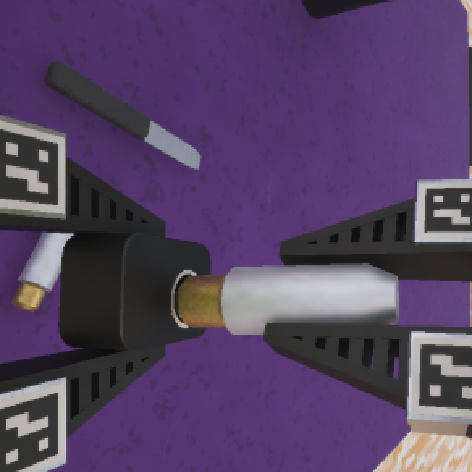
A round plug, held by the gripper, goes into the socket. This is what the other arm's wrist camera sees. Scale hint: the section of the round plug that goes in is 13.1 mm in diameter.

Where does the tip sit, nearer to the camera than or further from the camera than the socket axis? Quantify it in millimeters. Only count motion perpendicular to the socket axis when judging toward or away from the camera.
6.0 mm nearer

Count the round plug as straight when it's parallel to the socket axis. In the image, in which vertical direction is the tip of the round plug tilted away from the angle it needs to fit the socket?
Down

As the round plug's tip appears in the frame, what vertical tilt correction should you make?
Tip tilted up
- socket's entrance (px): (187, 298)
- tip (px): (185, 301)
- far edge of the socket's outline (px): (199, 299)
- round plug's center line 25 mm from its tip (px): (278, 300)
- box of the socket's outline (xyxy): [173, 273, 199, 323]
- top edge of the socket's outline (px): (188, 273)
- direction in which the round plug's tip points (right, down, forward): [-0.98, 0.03, 0.20]
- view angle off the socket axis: 60 degrees
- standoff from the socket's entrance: 3.0 mm
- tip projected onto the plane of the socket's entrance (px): (174, 300)
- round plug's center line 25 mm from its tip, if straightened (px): (277, 303)
